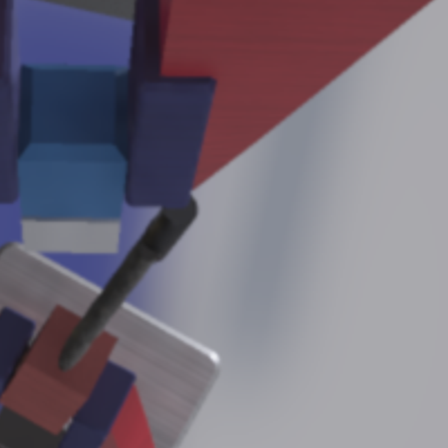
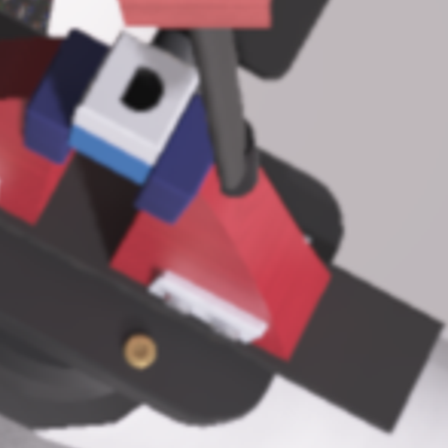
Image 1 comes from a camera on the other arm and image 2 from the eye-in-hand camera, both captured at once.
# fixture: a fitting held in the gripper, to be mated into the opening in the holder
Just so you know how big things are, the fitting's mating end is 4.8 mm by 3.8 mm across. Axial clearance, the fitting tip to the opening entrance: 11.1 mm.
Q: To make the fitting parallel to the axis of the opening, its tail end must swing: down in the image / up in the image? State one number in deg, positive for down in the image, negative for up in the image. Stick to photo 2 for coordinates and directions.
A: 11
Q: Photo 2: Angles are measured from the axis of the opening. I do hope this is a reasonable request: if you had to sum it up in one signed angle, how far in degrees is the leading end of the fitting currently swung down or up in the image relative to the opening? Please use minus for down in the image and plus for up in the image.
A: -11°
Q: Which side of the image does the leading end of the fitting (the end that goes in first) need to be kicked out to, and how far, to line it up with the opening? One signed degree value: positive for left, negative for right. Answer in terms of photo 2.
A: 11°
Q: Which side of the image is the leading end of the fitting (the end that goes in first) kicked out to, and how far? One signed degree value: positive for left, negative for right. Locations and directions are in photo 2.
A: -11°
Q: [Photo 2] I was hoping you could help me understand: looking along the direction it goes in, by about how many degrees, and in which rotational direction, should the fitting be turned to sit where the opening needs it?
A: 26° clockwise
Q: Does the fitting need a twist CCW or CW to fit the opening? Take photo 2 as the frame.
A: It needs a 26° twist CW.
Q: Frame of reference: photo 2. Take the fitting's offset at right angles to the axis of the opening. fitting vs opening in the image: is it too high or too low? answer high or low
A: low
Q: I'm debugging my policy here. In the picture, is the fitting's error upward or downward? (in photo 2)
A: Downward
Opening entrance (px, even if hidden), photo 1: [71, 211]
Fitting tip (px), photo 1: [179, 206]
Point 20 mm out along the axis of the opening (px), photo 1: [69, 275]
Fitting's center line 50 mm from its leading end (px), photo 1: [68, 355]
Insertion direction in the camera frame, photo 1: [0.02, -0.33, -0.94]
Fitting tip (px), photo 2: [235, 176]
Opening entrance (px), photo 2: [140, 89]
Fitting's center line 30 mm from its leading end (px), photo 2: [215, 55]
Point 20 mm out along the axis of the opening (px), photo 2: [157, 46]
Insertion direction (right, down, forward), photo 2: [-0.12, 0.21, 0.97]
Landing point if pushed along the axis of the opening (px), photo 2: [221, 192]
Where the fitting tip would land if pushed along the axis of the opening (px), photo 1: [188, 165]
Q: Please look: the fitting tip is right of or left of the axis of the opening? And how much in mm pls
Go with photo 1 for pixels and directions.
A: Right, 11.9 mm
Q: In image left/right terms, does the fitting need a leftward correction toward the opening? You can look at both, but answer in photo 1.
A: Yes
